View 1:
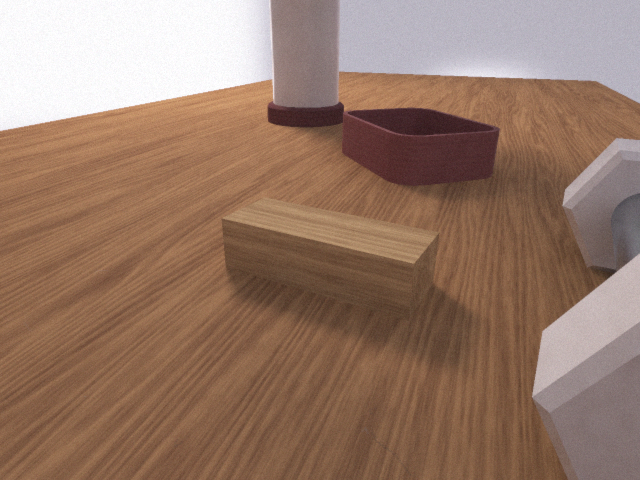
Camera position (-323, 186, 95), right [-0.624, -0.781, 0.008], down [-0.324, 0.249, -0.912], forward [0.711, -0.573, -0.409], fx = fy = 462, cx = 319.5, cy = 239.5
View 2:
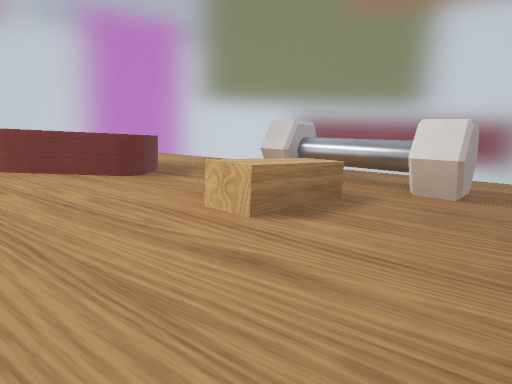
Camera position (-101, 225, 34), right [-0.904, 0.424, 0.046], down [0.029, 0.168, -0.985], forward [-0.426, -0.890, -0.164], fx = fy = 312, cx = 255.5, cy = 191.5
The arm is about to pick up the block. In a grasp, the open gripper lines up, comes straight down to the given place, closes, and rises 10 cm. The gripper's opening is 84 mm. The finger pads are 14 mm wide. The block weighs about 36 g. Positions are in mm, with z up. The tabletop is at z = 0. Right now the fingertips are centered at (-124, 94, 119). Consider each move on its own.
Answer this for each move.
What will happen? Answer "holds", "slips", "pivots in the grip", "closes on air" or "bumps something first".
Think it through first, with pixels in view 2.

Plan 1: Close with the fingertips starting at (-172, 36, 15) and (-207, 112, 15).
Open fingertips: (229, 168) and (354, 184)
Their height above the table: 15 mm
Way in: clear.
The fingers overlap it by 8 mm from their tips.
Width at the pads: 31 mm
Once gripped, the pads press on it head-on.
Weight: about 36 g
Center of mass: (281, 181), 1 mm horizontally from the middle of where it's gripped
The pads can hold that.
Answer: holds

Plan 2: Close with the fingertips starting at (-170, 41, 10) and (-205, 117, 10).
Open fingertips: (229, 176) and (358, 196)
Their height above the table: 10 mm
Way in: clear.
The fingers overlap it by 13 mm from their tips.
Width at the pads: 30 mm
Once gripped, the pads press on it head-on.
Weight: about 36 g
Center of mass: (281, 181), 3 mm horizontally from the middle of where it's gripped
The pads can hold that.
Answer: holds

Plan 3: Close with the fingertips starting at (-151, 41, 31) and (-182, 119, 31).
Open fingertips: (200, 142) and (323, 150)
Their height above the table: 31 mm
Way in: clear.
Between the pads: nothing. They close 8 mm short of it.
Answer: closes on air

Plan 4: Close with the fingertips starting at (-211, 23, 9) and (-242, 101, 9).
Open fingertips: (272, 174) and (387, 190)
Their height above the table: 9 mm
Way in: clear.
The fingers overlap it by 14 mm from their tips.
Width at the pads: 30 mm
Once gripped, the pads press on it head-on.
Weight: about 36 g
Center of mass: (281, 181), 39 mm horizontally from the middle of where it's gripped
The pads can hold that.
Answer: holds

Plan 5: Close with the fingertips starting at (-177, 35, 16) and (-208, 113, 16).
Open fingertips: (236, 166) and (358, 182)
Their height above the table: 16 mm
Way in: clear.
The fingers overlap it by 7 mm from their tips.
Width at the pads: 30 mm
Once gripped, the pads press on it head-on.
Weight: about 36 g
Center of mass: (281, 181), 4 mm horizontally from the middle of where it's gripped
The pads can hold that.
Answer: holds

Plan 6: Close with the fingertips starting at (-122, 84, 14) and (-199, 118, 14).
Open fingertips: (160, 180) and (349, 188)
Their height above the table: 14 mm
Way in: clear.
The fingers overlap it by 9 mm from their tips.
They meet a corner or a slope.
That's too steep for friction to hold.
Answer: slips
